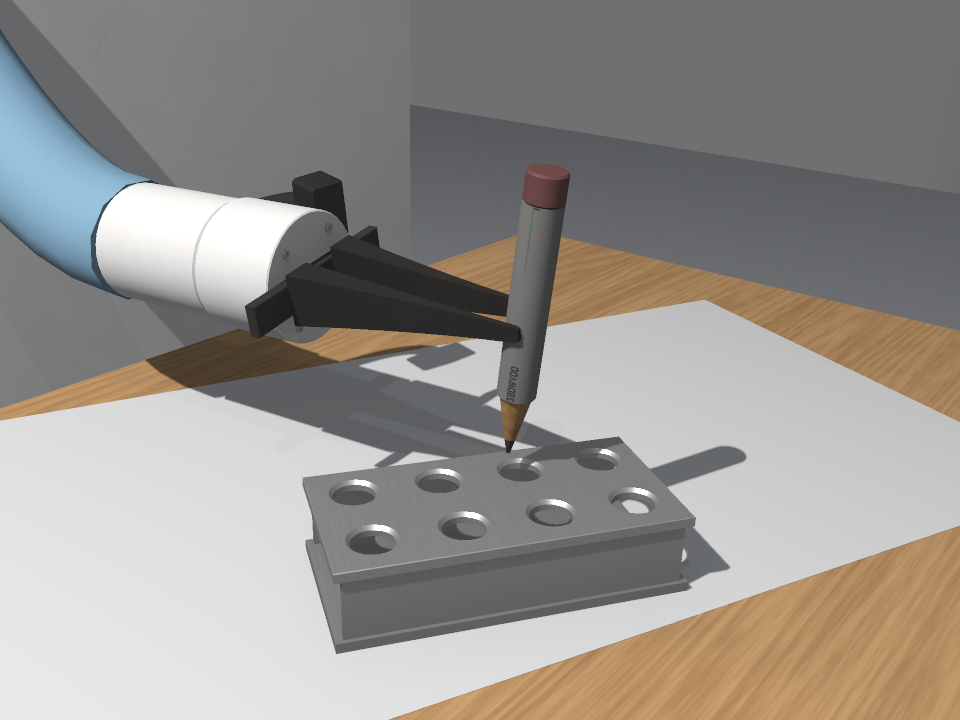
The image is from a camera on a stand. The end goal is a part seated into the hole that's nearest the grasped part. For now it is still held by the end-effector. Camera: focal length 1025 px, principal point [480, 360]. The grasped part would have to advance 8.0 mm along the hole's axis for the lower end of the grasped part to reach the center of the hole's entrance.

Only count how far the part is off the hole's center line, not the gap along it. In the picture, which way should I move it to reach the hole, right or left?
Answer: right
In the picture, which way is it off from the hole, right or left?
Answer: left
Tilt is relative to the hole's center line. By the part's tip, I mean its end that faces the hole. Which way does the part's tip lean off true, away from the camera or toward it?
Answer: Away
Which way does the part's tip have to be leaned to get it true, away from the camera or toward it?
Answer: Toward
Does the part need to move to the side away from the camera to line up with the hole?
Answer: No
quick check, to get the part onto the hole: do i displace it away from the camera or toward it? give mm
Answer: toward the camera, 2.3 mm
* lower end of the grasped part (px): [508, 452]
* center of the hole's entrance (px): [520, 469]
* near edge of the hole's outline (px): [520, 479]
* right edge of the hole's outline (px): [540, 470]
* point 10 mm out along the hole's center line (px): [521, 451]
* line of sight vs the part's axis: 57°
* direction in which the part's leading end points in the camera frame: [-0.11, 0.87, 0.48]
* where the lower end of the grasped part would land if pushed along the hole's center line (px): [507, 466]
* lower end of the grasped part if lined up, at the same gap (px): [521, 454]
